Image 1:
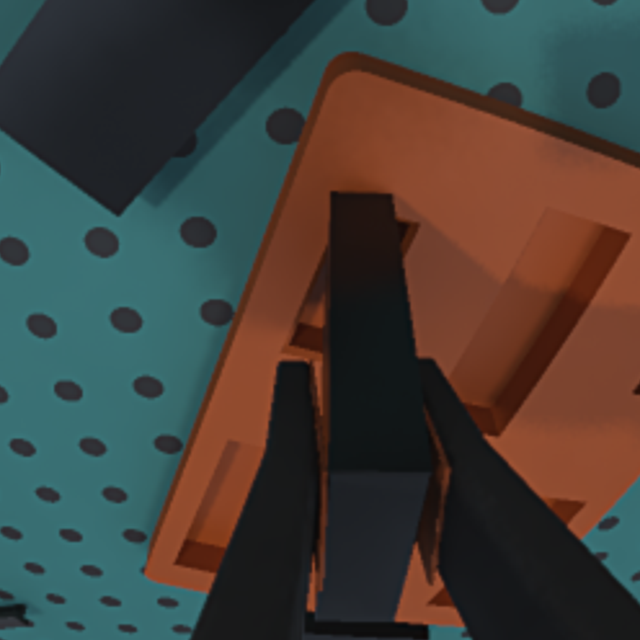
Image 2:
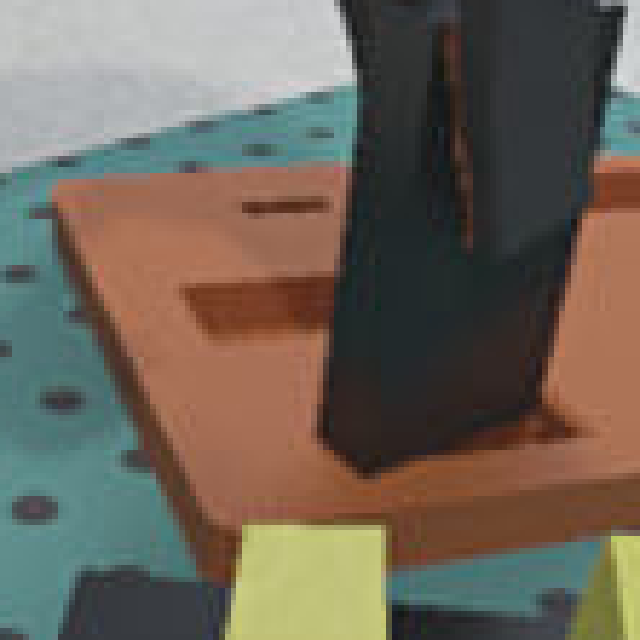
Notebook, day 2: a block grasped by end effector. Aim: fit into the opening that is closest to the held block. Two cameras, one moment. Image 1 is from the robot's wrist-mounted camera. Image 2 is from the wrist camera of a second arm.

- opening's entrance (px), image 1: [347, 292]
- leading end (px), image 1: [355, 270]
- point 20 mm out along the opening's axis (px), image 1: [352, 346]
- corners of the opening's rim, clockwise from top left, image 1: [349, 209], [411, 227], [344, 363], [288, 349]
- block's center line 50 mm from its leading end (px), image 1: [362, 426]
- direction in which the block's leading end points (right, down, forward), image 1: [0.07, -0.45, 0.89]
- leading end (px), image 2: [429, 426]
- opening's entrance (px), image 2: [463, 423]
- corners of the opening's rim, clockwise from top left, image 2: [336, 414], [546, 390], [585, 432], [368, 461]
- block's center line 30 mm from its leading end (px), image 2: [457, 277]
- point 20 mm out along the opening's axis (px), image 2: [479, 325]
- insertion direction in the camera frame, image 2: [-0.09, 0.84, 0.53]
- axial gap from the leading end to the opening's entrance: 0.7 mm
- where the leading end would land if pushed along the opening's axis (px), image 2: [429, 429]
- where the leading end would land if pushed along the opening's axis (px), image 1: [355, 268]

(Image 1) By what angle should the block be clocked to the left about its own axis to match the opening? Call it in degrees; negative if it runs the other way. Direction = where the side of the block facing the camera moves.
-17.5

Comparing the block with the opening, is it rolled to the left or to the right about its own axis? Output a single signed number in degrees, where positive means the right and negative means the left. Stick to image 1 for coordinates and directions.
-17.5

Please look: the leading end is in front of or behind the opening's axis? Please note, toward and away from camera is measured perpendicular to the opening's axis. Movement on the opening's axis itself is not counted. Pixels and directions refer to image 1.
in front

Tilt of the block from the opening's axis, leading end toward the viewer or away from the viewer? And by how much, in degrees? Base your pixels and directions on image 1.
away, 1.0 deg

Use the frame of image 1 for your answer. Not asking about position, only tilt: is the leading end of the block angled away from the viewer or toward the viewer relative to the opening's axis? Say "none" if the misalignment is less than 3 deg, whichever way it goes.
none
